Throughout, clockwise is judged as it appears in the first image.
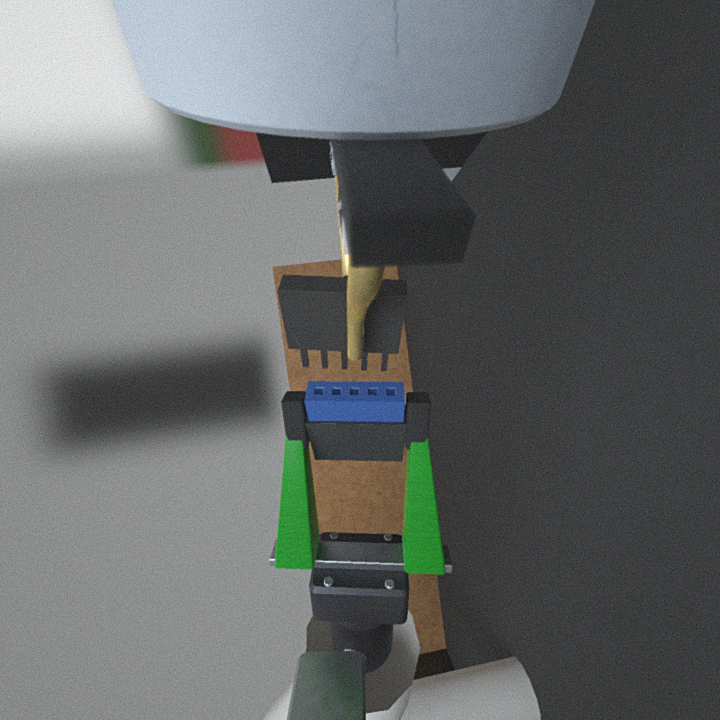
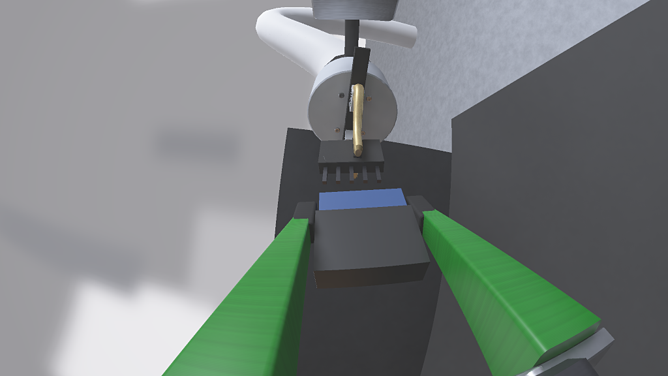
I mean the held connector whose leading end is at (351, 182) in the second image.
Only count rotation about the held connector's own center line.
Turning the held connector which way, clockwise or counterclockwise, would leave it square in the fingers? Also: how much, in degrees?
9° counterclockwise

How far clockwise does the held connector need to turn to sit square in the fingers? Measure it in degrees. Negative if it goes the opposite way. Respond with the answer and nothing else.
-9
